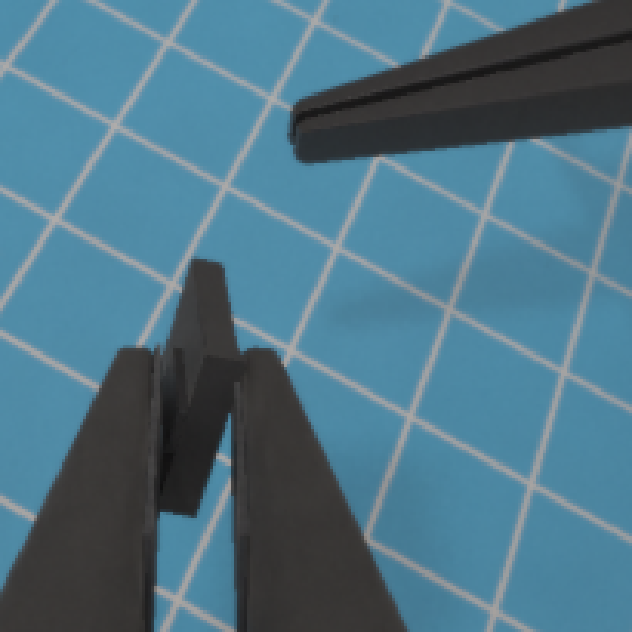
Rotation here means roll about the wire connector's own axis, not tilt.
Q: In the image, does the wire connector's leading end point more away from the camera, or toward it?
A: away

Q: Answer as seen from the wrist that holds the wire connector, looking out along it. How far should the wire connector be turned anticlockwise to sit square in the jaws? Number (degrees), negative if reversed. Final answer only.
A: 15

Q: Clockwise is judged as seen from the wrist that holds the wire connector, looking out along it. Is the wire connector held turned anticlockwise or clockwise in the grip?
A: clockwise
